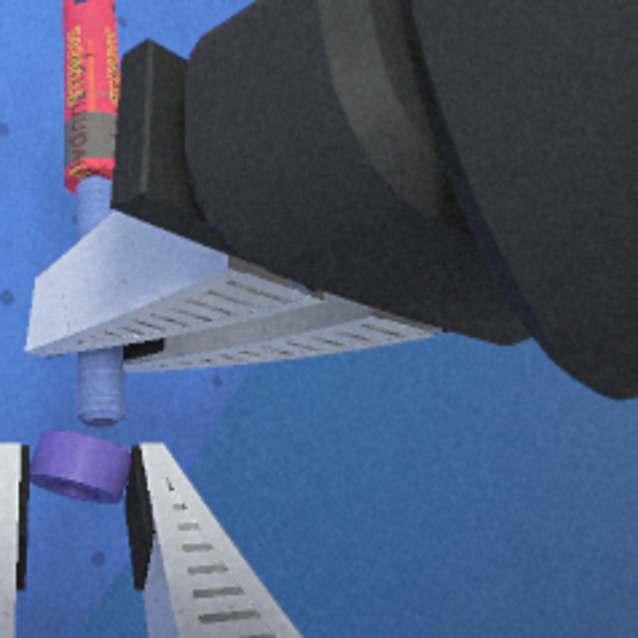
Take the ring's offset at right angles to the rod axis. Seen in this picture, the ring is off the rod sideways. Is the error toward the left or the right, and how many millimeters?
Toward the left, 2.7 mm
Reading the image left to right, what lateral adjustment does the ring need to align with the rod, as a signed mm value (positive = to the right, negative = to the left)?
+2.7 mm
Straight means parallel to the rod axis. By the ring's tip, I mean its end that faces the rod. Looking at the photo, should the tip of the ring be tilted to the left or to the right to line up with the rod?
To the left.
